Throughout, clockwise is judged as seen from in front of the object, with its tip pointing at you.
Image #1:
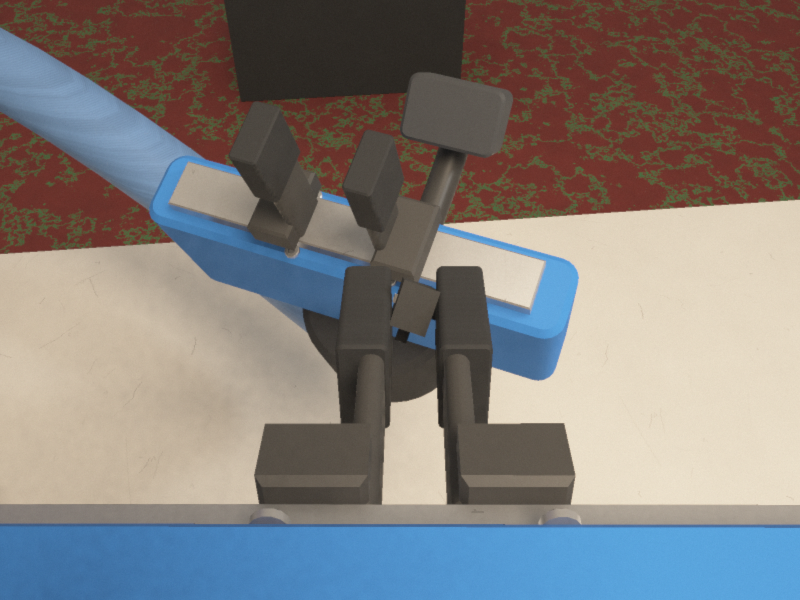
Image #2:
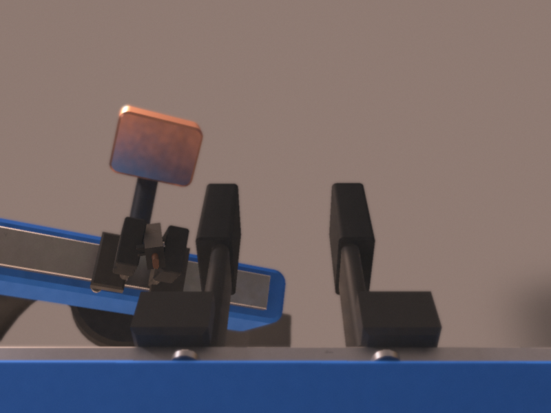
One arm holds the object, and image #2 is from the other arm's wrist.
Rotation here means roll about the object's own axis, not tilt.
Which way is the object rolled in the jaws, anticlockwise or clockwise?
anticlockwise
